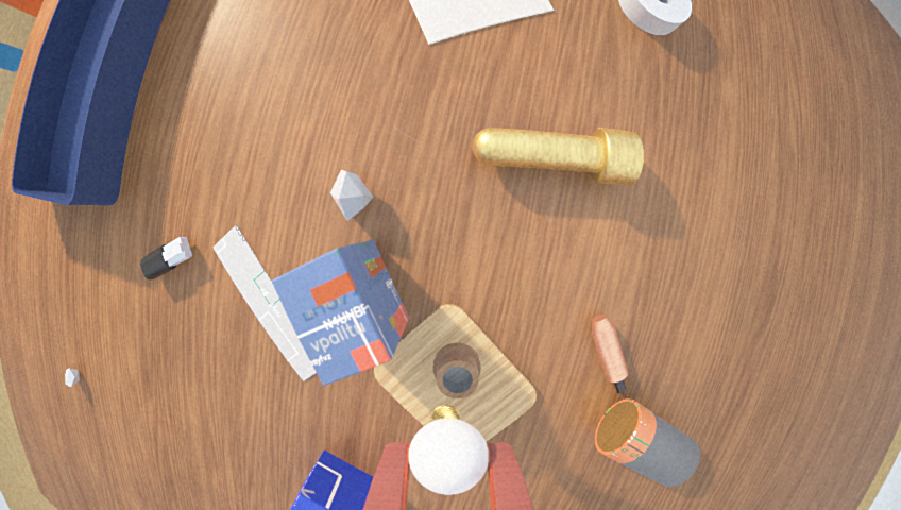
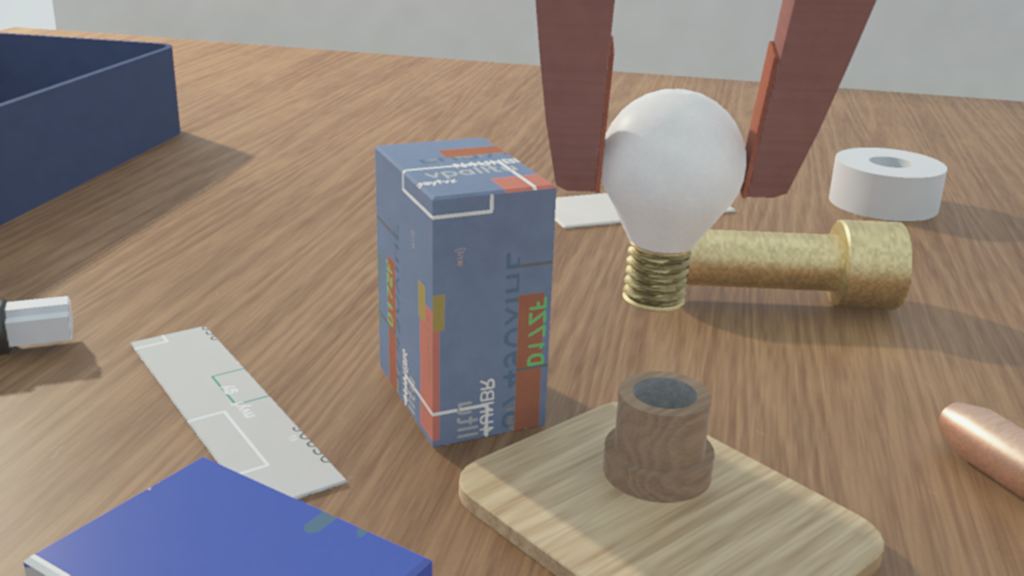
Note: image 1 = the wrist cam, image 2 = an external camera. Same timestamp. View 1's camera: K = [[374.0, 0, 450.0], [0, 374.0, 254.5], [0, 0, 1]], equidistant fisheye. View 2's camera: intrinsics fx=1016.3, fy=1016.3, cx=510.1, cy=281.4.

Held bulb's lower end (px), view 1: [445, 417]
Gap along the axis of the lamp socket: 23.0 mm
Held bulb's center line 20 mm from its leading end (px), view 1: [447, 444]
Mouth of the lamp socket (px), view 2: [664, 392]
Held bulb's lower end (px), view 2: [652, 300]
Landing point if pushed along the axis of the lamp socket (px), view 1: [446, 391]
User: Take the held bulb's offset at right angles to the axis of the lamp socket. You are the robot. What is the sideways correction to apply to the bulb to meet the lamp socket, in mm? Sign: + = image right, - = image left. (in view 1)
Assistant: +5.1 mm
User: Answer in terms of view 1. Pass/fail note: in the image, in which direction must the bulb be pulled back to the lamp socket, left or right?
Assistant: Right
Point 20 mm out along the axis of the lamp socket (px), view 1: [458, 400]
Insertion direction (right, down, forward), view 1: [0.00, -0.09, 1.00]
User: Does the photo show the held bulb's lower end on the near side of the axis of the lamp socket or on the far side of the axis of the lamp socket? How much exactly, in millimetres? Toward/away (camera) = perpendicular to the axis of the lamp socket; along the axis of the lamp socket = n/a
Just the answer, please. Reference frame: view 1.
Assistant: 5.9 mm to the far side
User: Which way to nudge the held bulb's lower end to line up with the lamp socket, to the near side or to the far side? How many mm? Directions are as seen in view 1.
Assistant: 5.9 mm to the near side
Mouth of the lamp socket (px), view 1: [457, 380]
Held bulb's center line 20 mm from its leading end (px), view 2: [666, 200]
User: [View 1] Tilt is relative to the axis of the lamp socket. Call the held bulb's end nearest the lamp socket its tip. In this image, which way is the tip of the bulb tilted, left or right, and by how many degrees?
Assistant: Left, 3 degrees
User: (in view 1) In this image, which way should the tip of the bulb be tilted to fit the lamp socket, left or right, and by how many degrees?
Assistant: Right, 3 degrees
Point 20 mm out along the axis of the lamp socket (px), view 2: [673, 303]
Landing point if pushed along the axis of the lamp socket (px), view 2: [643, 406]
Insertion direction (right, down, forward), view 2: [-0.03, 0.92, 0.39]
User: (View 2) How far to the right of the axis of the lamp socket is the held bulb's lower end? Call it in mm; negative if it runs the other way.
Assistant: -4.0
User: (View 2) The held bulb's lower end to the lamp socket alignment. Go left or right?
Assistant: Right
